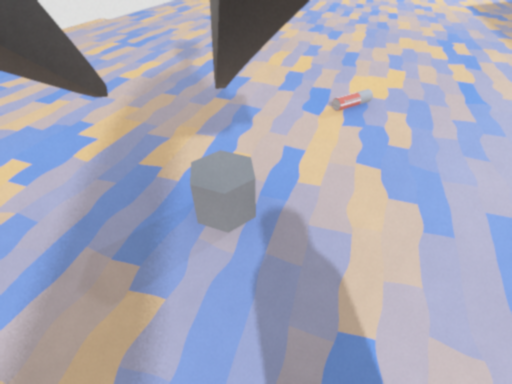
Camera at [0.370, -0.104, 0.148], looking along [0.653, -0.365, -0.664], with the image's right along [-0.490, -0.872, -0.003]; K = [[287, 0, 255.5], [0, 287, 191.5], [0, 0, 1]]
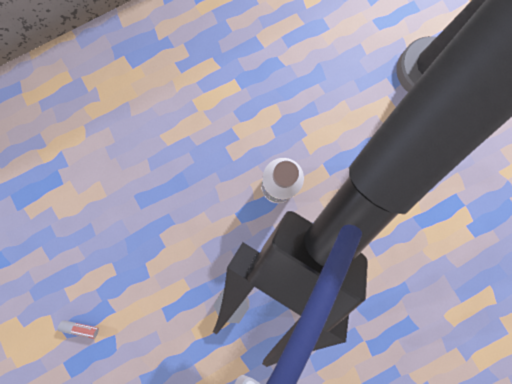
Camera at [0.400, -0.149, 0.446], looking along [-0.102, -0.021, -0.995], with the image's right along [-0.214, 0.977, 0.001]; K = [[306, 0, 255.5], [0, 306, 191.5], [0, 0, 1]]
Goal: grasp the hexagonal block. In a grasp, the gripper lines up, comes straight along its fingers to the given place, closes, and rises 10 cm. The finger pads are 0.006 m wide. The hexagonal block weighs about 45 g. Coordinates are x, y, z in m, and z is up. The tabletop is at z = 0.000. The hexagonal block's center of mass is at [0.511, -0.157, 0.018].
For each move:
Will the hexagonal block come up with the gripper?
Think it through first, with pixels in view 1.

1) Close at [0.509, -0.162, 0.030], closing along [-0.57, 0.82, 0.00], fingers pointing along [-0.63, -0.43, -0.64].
Open fingertips: [204, 203] and [250, 152]
Their height above the table: 0.030 m
Way in: clear.
The fingers overlap it by 0.012 m from their tips.
Width at the pads: 0.040 m
Once gripped, the pads press on it head-on.
Weight: about 45 g
Center of mass: [224, 190]
The pads can hold that.
Answer: Yes.
